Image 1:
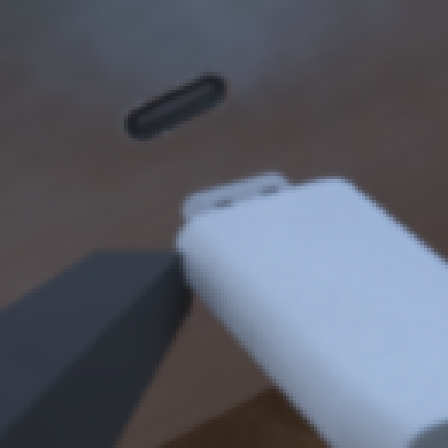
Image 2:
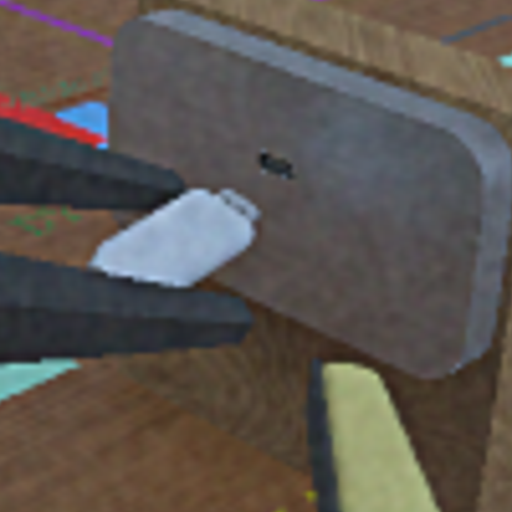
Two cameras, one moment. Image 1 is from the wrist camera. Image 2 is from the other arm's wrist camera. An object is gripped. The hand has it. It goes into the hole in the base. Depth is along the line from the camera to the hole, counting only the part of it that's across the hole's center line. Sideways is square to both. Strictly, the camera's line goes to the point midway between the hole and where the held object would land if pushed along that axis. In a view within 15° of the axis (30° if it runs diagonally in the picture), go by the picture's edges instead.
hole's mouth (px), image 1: [176, 107]
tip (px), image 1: [233, 197]
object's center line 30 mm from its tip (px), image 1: [403, 361]
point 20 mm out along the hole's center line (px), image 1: [218, 218]
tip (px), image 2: [241, 204]
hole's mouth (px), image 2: [277, 166]
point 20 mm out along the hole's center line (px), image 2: [201, 194]
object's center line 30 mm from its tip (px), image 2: [147, 264]
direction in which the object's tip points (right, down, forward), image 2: [0.56, -0.22, 0.80]
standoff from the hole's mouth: 0.0103 m
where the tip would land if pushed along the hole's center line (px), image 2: [279, 189]
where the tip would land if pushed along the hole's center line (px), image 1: [211, 142]
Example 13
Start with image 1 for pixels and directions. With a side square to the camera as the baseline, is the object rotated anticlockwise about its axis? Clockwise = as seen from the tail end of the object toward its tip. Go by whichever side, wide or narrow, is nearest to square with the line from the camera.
no
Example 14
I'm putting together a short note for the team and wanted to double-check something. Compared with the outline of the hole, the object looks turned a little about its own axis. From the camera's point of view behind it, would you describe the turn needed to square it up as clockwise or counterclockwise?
Counterclockwise
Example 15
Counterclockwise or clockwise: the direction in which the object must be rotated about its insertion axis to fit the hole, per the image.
counterclockwise
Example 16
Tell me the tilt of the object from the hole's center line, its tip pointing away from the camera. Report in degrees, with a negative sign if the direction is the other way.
0.7
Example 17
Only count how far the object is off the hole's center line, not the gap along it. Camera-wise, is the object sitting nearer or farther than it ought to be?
farther
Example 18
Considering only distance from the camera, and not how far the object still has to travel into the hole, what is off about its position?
It is too far from the camera
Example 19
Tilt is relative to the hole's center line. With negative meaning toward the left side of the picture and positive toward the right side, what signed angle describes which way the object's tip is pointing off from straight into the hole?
-11.5°
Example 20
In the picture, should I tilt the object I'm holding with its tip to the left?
No
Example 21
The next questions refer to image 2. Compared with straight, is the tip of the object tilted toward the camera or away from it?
The tip is tilted 9.1° away from the camera.
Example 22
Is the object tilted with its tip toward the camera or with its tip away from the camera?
It's tilted 9.1° with its tip away from the camera.
